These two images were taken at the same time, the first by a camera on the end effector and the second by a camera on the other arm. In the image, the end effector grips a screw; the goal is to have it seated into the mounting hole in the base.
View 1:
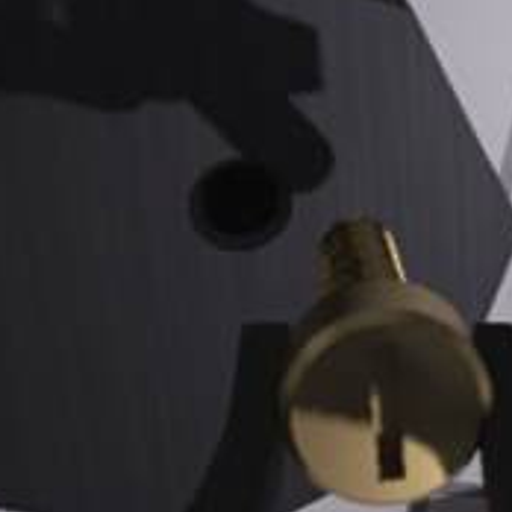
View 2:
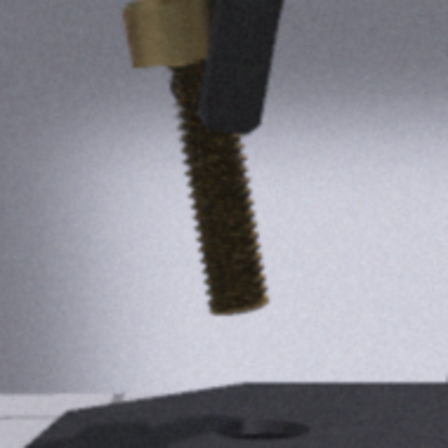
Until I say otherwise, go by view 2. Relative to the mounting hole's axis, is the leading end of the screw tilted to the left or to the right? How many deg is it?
8.5° right
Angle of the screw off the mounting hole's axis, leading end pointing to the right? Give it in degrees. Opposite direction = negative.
+8.5
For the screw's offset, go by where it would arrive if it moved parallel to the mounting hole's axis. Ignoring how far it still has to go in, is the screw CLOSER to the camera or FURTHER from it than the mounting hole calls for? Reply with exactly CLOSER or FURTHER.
FURTHER
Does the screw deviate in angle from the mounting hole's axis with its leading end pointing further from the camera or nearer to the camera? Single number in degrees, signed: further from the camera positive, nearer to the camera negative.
+4.9
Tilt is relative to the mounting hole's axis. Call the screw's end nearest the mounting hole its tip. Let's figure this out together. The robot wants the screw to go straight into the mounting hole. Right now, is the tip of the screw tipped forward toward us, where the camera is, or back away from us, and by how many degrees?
Back away from us, 4.9 degrees.
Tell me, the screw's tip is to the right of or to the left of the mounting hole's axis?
Left
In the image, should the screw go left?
No
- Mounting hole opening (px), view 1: [240, 205]
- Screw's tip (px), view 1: [354, 252]
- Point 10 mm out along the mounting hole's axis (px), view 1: [242, 232]
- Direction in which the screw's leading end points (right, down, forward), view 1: [-0.09, -0.16, 0.98]
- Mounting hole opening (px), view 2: [262, 429]
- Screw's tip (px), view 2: [239, 308]
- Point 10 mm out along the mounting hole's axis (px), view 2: [262, 373]
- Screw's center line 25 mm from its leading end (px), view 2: [216, 167]
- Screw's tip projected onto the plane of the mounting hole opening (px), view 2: [241, 412]
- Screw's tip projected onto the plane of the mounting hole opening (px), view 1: [341, 197]
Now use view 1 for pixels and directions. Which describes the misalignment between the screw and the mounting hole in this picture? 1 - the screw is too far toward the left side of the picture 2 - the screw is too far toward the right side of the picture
2
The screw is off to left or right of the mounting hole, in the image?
Right
